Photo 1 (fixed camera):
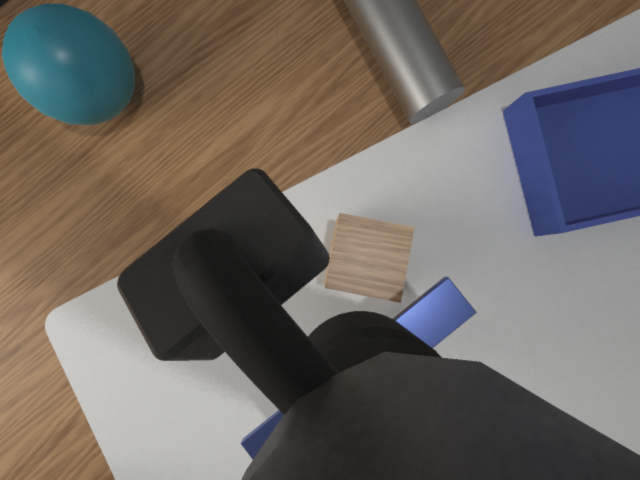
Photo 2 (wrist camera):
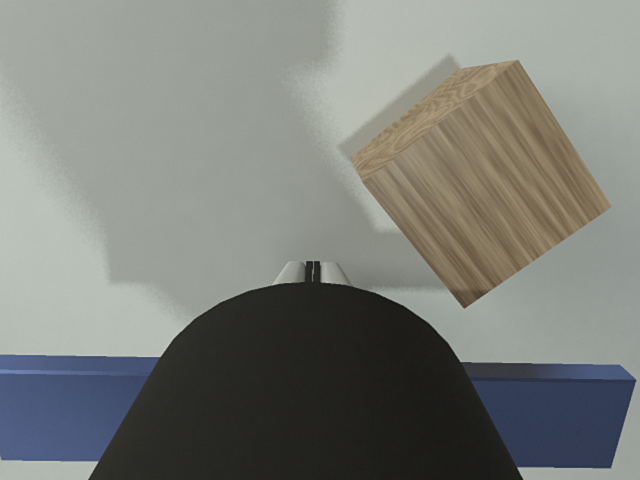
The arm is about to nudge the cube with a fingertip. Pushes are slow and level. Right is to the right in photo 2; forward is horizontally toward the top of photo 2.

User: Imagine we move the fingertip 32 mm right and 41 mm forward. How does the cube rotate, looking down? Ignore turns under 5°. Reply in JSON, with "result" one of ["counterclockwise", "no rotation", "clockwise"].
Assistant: {"result": "clockwise"}

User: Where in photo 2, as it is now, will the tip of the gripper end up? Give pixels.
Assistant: (414, 160)

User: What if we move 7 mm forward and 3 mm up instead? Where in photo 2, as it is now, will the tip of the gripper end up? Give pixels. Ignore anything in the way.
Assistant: (312, 266)

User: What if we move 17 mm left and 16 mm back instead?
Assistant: (265, 324)

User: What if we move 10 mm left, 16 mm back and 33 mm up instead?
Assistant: (276, 378)

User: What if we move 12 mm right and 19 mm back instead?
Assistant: (348, 330)

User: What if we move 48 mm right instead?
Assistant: (453, 280)
